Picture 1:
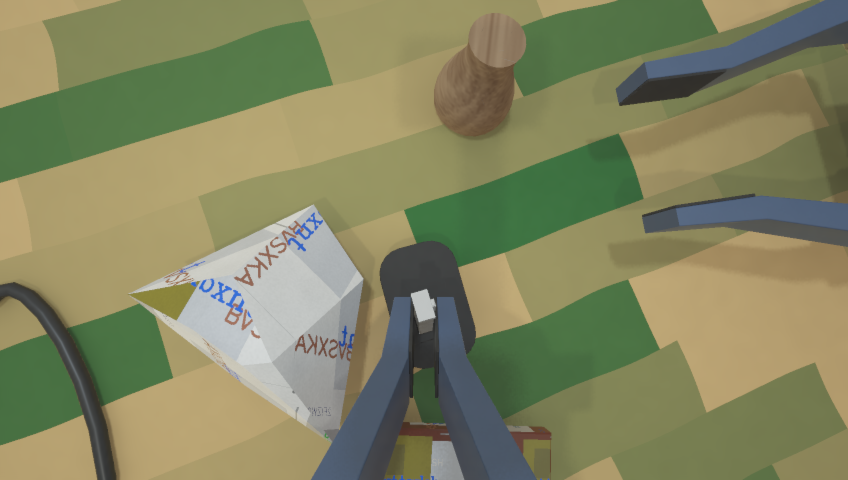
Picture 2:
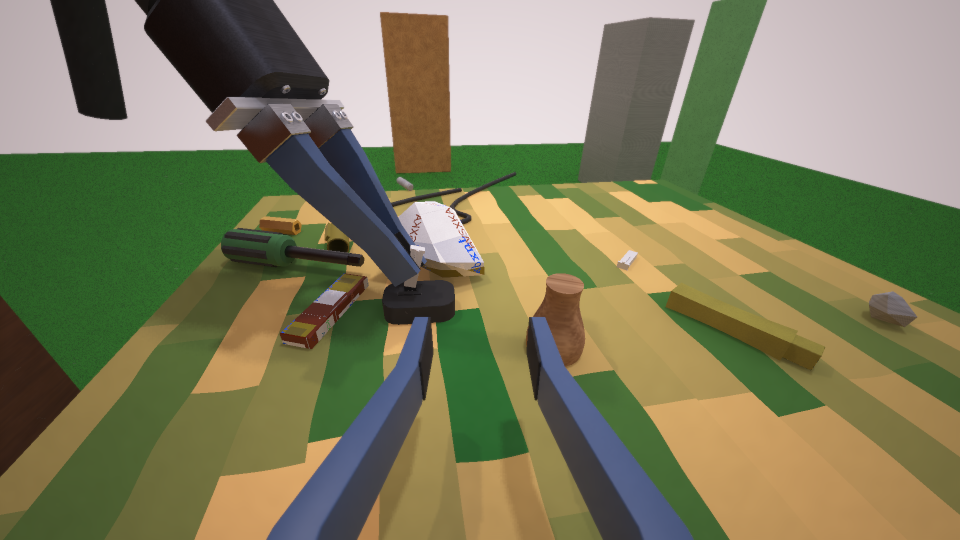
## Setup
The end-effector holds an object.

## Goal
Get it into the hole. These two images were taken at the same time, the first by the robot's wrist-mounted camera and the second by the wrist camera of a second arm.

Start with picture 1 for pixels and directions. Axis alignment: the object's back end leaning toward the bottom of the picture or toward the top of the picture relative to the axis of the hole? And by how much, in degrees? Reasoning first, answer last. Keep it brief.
Leading end at (423, 322)
20 mm back along its center line: (423, 311)
If it were straight, that would be at (428, 325)
The difference has a component of 14.2 px toward the top of the picture
At about 3.0 px/mm, that's 14.2 / 3.0 = 4.7 mm
Its back end leans asin(4.7 / 20) = 14° that way, so its leading end points toward the bottom of the picture
=> Up, 14 degrees
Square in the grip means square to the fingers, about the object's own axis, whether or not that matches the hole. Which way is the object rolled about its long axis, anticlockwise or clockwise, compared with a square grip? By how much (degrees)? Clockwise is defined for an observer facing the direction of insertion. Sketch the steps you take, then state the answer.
Across its leading end, its midline runs from (416, 324) to (429, 320)
Square in the fingers, that would run from (416, 322) to (429, 322)
So it's rolled about 16° anticlockwise
=> Anticlockwise, 16 degrees
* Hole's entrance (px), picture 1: (422, 321)
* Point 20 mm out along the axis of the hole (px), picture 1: (427, 325)
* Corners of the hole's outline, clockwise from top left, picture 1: (412, 313), (426, 309), (432, 330), (418, 334)
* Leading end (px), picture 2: (409, 285)
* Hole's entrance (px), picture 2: (410, 288)
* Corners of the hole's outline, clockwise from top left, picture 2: (404, 286), (416, 286), (416, 290), (403, 291)
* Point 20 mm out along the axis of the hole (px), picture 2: (407, 263)
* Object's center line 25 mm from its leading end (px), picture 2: (416, 253)
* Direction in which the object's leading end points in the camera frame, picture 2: [-0.27, 0.85, 0.45]
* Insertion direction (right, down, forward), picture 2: [-0.02, 0.86, 0.52]
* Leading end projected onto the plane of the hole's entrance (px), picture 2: (410, 288)
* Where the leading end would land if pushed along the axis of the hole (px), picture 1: (422, 321)
